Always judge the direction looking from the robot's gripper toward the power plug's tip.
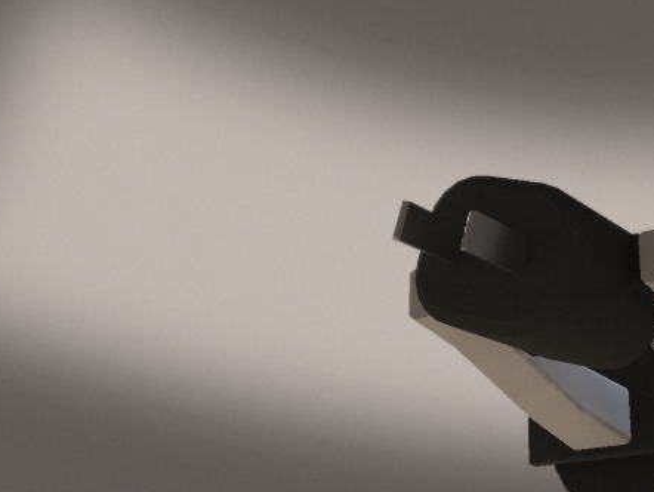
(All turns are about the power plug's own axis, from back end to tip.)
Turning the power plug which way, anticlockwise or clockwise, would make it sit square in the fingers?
Clockwise
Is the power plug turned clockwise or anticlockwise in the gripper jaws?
Anticlockwise
